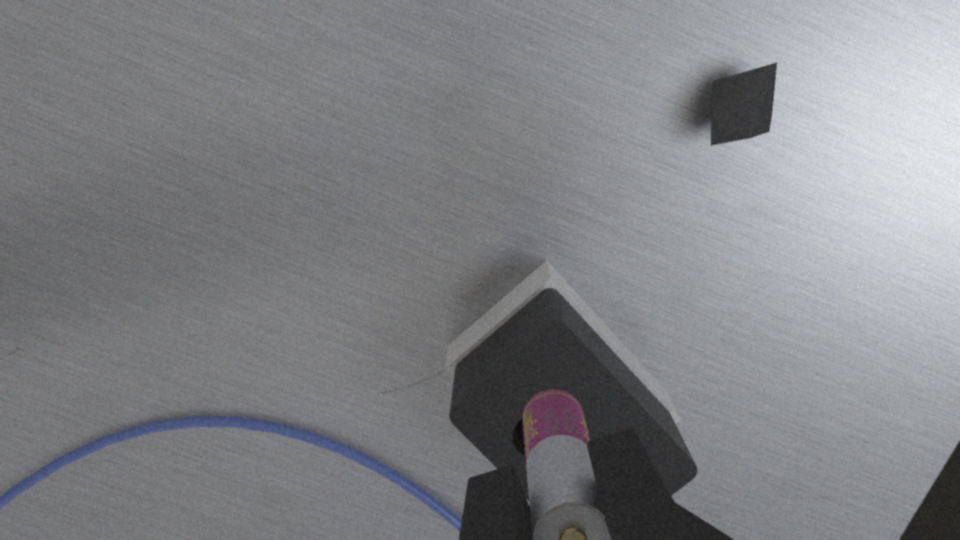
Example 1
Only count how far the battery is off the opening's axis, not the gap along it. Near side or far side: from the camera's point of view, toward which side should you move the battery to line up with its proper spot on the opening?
Far side

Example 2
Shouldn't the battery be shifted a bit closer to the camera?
No

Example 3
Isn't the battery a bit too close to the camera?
Yes

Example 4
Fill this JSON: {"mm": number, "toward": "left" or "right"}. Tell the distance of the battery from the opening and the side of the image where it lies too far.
{"mm": 4.8, "toward": "right"}

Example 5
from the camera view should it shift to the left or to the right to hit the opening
to the left

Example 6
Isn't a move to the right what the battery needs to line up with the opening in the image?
No
